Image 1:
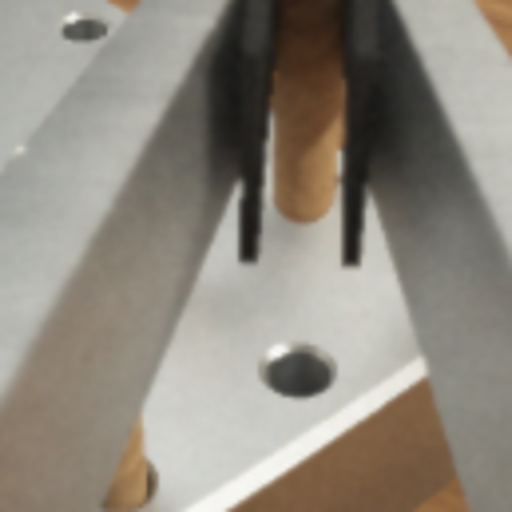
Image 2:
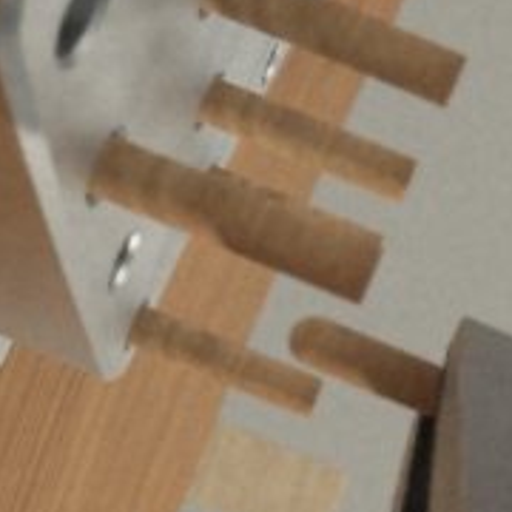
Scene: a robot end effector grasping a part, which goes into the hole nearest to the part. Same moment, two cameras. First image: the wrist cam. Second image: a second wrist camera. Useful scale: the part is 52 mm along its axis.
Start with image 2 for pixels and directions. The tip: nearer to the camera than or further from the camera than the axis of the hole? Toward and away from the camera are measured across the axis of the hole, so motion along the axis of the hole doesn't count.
nearer
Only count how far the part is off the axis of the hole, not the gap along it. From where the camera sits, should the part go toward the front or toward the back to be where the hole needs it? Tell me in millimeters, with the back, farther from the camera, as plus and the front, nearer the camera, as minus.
+1.3 mm
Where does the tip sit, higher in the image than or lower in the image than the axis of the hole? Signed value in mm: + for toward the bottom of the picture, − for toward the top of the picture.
0.2
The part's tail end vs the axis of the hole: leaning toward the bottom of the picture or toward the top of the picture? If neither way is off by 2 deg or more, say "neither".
neither
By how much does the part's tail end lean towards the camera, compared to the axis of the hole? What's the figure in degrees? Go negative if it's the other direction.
0
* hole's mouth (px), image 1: (298, 370)
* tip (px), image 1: (302, 216)
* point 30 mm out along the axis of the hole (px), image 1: (307, 178)
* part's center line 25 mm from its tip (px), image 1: (311, 24)
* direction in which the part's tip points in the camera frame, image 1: [-0.04, 0.89, 0.45]
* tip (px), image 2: (290, 331)
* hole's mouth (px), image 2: (123, 260)
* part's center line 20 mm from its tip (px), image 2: (426, 387)
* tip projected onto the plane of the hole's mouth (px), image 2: (121, 260)
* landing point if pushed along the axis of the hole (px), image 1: (294, 376)
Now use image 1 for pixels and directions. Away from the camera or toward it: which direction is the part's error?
Toward the camera.
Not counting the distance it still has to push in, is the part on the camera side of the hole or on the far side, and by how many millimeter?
On the camera side, 1.2 mm.
